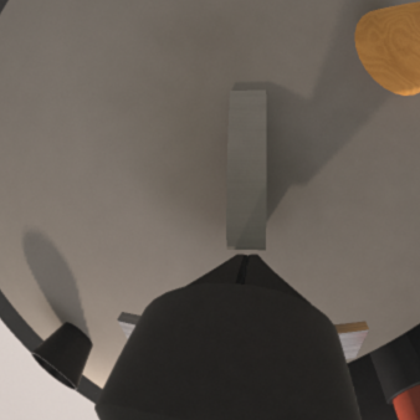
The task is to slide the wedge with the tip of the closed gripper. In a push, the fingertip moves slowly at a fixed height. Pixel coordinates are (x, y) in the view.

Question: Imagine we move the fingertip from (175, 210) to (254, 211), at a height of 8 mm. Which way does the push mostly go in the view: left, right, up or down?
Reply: right

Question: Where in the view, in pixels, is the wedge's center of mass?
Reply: (247, 183)

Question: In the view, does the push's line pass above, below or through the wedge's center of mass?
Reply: Below it

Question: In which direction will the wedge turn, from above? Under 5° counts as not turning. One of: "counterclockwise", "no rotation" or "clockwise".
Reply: counterclockwise
